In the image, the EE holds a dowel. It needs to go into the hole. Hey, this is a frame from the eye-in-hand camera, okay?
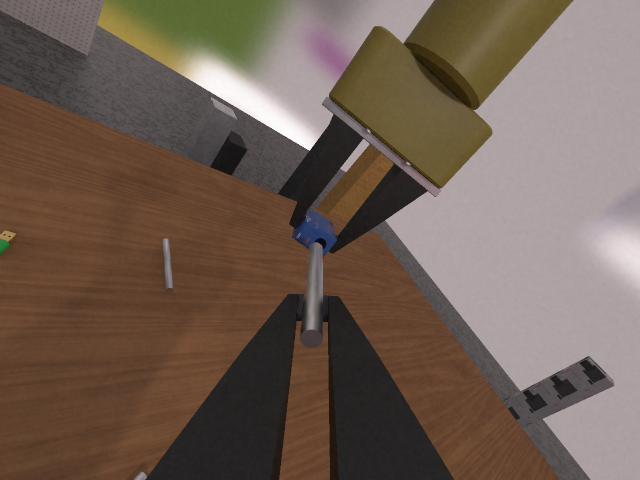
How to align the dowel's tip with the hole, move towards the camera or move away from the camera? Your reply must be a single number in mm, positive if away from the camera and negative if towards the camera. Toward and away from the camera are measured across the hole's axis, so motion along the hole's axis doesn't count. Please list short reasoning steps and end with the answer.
Tip at [315, 248], hole at [320, 244]
Gap along the axis ≈ 27.4 mm
Pushed straight in, it lands at [315, 235]
Its miss has a component of 9.0 px towards the camera
Scale that way ≈ 1.29 px/mm
Offset = 9.0 / 1.29 = 7.0 mm
=> 7.0

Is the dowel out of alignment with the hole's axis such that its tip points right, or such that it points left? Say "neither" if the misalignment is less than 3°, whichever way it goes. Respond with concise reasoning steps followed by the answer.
Tip at [315, 248]
50 mm back along its center line: [313, 292]
If it were straight, that would be at [317, 286]
The difference has a component of 4.0 px left
At about 2.09 px/mm, that's 4.0 / 2.09 = 1.9 mm
Its tail end leans asin(1.9 / 50) = 2° that way, so its tip points right
=> neither

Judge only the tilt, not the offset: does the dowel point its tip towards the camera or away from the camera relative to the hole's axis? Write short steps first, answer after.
Tip at [315, 248]
50 mm back along its center line: [313, 292]
If it were straight, that would be at [317, 286]
The difference has a component of 6.2 px away from the camera
At about 1.86 px/mm, that's 6.2 / 1.86 = 3.3 mm
Its tail end leans asin(3.3 / 50) = 4° that way, so its tip points towards the camera
=> towards
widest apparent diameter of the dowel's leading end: 14 px
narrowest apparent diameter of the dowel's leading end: 12 px
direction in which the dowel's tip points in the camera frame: [0.01, -0.39, 0.92]
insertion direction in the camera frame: [-0.03, -0.33, 0.94]
